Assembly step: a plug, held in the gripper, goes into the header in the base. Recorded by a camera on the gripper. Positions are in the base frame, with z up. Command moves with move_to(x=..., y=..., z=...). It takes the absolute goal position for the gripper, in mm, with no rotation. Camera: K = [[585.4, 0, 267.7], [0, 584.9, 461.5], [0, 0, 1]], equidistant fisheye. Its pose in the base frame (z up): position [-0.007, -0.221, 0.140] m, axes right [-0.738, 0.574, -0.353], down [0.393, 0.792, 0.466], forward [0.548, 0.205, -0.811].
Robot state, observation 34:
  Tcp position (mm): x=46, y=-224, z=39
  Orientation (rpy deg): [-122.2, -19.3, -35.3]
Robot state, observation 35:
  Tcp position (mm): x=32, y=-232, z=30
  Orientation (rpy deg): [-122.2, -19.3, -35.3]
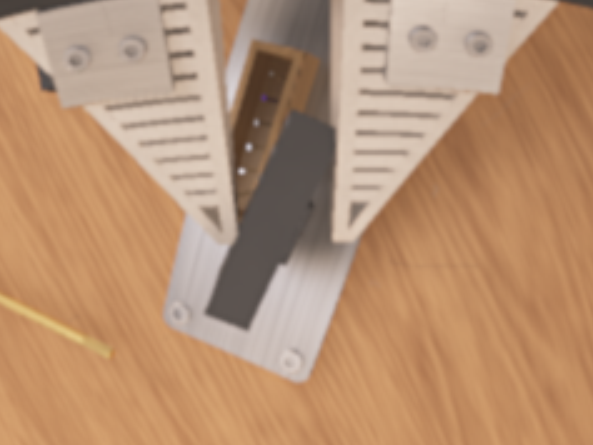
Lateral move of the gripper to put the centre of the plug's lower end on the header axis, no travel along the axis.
move_to(x=29, y=-248, z=30)
